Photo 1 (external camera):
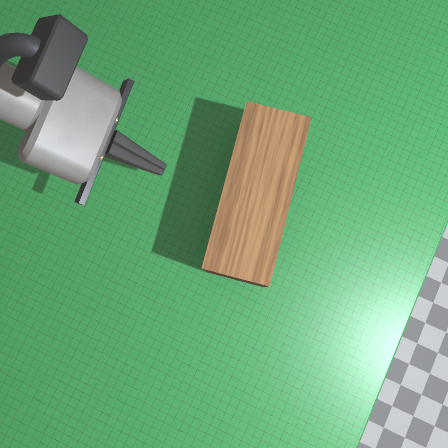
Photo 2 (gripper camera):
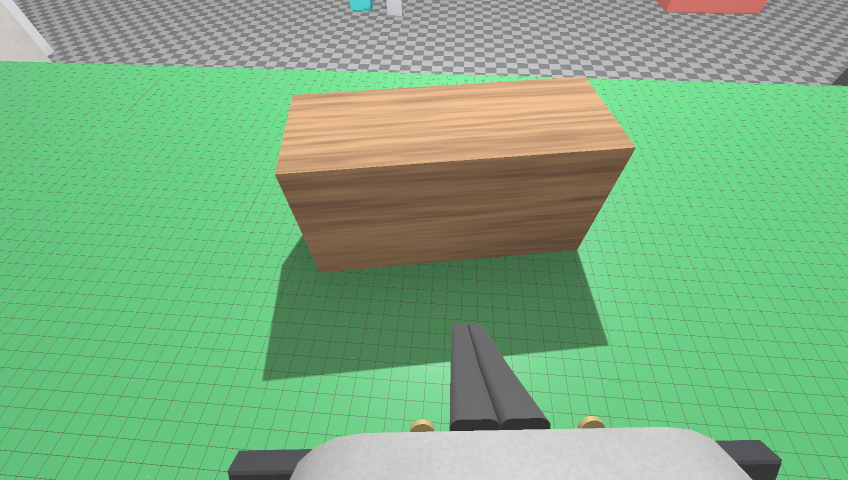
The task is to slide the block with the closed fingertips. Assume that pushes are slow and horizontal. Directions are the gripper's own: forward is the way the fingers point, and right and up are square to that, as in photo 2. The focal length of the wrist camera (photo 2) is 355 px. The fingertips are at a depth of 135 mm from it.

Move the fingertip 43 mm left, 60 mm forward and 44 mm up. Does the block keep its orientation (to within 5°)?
No.
